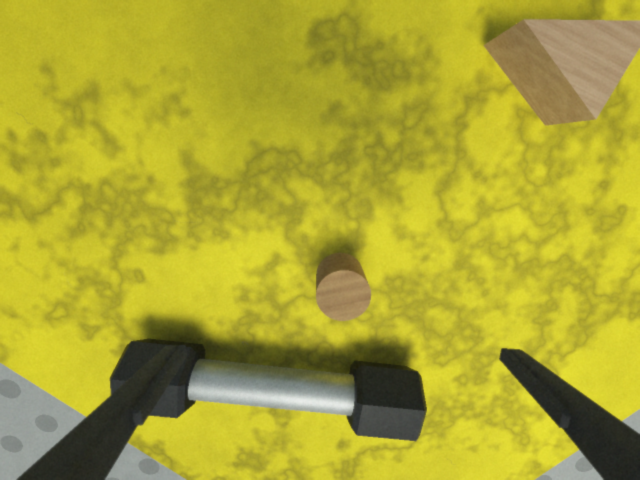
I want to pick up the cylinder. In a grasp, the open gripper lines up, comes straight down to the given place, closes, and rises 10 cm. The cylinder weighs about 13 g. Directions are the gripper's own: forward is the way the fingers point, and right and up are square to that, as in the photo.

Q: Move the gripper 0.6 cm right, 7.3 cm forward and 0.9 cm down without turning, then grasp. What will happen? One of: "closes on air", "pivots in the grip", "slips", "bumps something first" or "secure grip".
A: secure grip

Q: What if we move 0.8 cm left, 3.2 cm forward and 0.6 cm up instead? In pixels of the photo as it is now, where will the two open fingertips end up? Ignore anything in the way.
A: (196, 293) and (443, 296)

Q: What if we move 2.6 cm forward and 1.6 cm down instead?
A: (215, 345) and (459, 347)

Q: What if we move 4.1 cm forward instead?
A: (222, 297) and (450, 299)

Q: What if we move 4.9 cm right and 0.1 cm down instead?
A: (330, 354) and (639, 356)

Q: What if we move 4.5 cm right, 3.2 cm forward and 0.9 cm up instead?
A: (319, 288) and (563, 291)

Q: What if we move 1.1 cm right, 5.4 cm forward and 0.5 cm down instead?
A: (252, 294) and (460, 296)

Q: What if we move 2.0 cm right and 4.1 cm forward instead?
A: (265, 297) and (492, 299)

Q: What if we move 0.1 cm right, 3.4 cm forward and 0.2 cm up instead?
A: (219, 300) and (458, 302)
